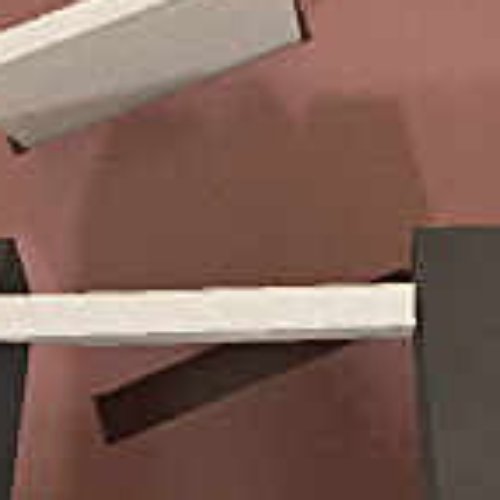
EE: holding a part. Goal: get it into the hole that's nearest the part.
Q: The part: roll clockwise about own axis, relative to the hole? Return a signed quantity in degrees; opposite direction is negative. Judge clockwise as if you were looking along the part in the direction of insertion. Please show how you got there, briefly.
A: Across its leading end, its midline runs from [251, 312] to [251, 341]
Matched to the hole, that would run from [246, 313] to [256, 340]
So it's rolled about 20° clockwise
So: +20
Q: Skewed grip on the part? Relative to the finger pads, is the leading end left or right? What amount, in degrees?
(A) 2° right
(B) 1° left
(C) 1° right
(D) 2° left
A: A
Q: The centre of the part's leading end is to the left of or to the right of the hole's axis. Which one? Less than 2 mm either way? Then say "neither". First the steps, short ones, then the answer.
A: Leading end at [251, 327], hole at [259, 354]
Gap along the axis ≈ 0.4 mm
Pushed straight in, it lands at [251, 327]
Its miss has a component of 8.5 px left
Scale that way ≈ 13.18 px/mm
Offset = 8.5 / 13.18 = 0.6 mm
So: neither
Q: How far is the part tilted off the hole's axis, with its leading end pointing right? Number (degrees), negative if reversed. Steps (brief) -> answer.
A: Leading end at [251, 327]
30 mm back along its center line: [187, 312]
If it were straight, that would be at [197, 294]
The difference has a component of 10.0 px left
At about 18.82 px/mm, that's 10.0 / 18.82 = 0.5 mm
Its back end leans asin(0.5 / 30) = 1° that way, so its leading end points right
So: +1
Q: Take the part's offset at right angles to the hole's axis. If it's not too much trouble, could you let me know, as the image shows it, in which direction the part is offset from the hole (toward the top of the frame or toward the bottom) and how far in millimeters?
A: Toward the top of the frame, 2.0 mm
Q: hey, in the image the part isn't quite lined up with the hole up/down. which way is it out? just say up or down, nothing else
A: up
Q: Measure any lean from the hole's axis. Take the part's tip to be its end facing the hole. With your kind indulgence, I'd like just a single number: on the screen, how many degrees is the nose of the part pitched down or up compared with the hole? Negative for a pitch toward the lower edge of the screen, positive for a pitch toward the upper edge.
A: +2°
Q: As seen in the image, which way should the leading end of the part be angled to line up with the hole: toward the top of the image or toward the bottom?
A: bottom
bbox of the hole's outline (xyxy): [90, 265, 426, 447]
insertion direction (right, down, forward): [0.02, 0.31, 0.95]
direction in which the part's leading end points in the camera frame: [0.04, 0.29, 0.96]
